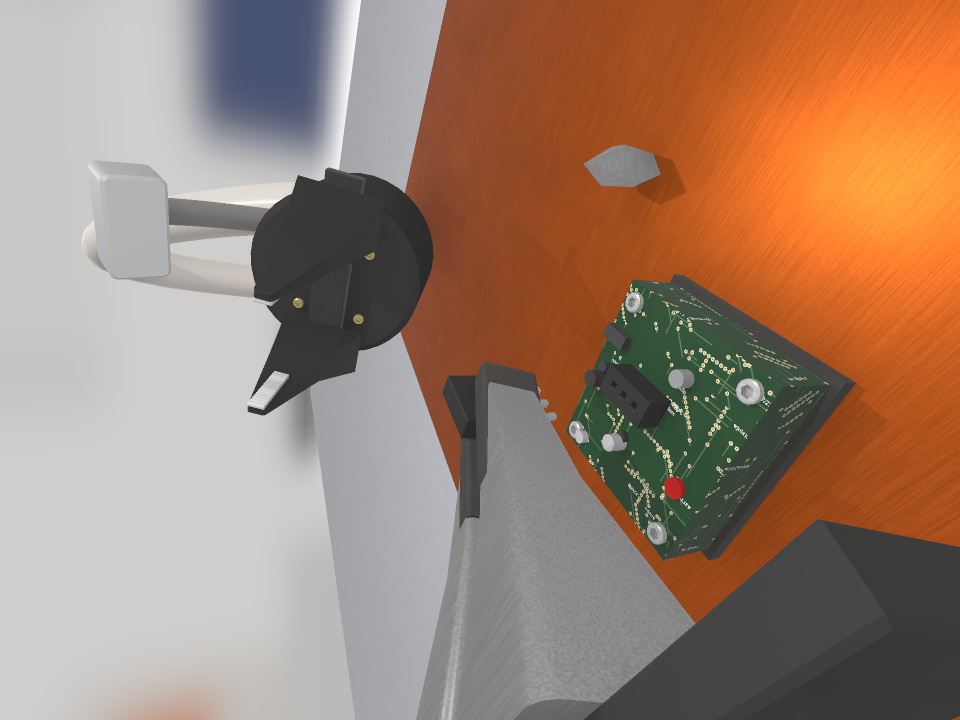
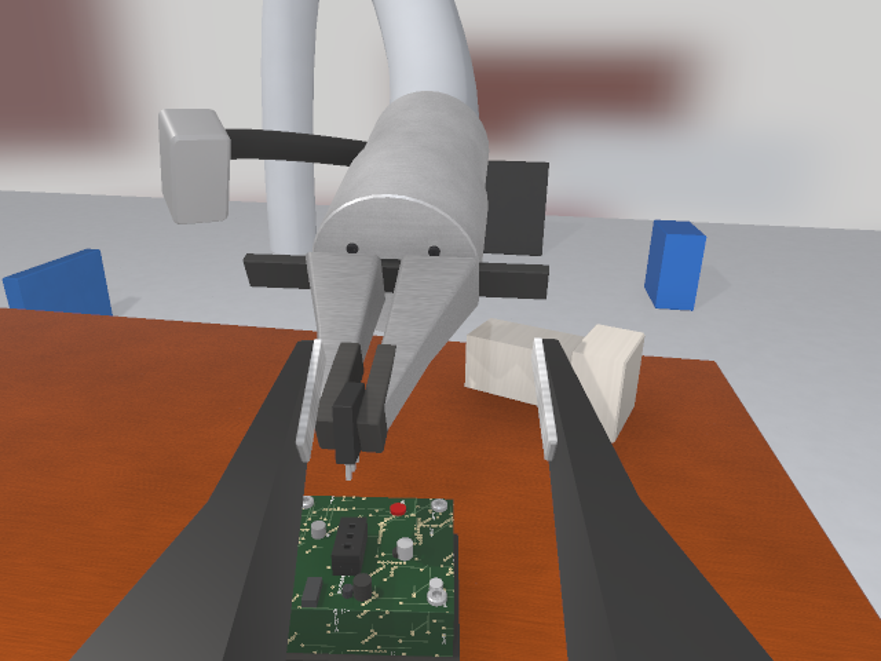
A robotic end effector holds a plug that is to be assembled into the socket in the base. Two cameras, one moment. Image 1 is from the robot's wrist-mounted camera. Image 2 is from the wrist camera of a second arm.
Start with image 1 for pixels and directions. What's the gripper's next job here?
Twist the plug 6° counterclockwise, as seen from its tail end. Shift the plug 1.5 mm toward the top of the picture and 1.3 mm to the near side. Then slide it straight in.
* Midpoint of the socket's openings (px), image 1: (622, 395)
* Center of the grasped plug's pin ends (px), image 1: (546, 403)
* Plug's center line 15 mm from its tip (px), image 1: (499, 404)
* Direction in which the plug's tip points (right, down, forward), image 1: [0.89, 0.02, 0.45]
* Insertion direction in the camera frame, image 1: [0.89, 0.00, 0.45]
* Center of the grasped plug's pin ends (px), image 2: (352, 470)
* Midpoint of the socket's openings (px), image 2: (349, 535)
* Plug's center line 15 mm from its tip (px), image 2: (350, 430)
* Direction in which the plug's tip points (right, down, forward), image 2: [-0.01, 0.93, 0.37]
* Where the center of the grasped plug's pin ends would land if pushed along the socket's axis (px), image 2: (355, 535)
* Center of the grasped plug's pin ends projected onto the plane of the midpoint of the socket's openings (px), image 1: (620, 400)
